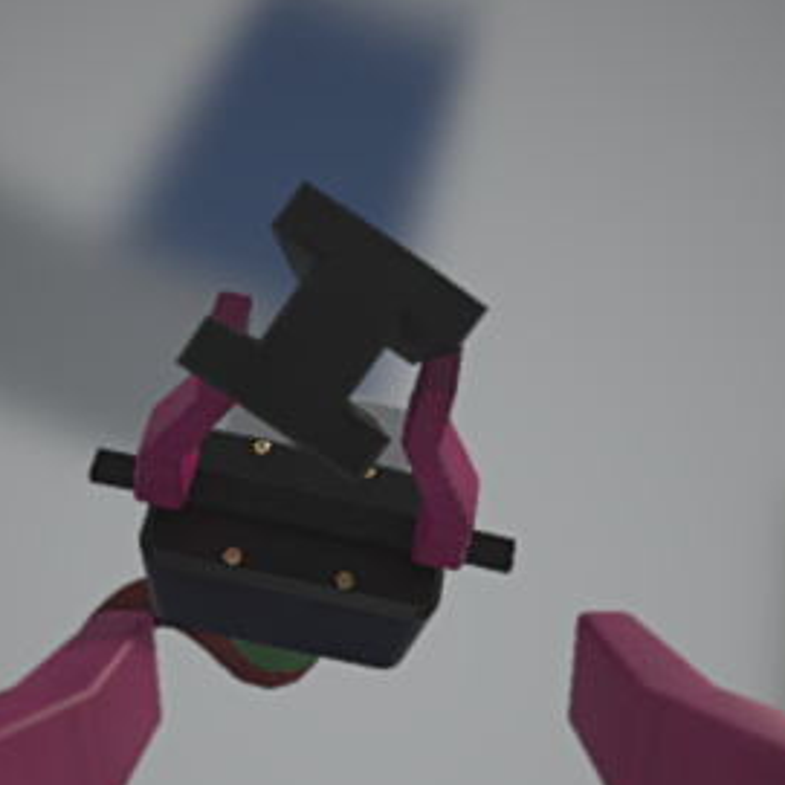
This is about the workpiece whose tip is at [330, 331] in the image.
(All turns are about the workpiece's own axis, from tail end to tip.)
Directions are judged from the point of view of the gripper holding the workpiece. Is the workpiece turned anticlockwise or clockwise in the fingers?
Anticlockwise

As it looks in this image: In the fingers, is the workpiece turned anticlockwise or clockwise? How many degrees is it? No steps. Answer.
Clockwise, 22°

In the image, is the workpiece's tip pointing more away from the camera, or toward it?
Toward
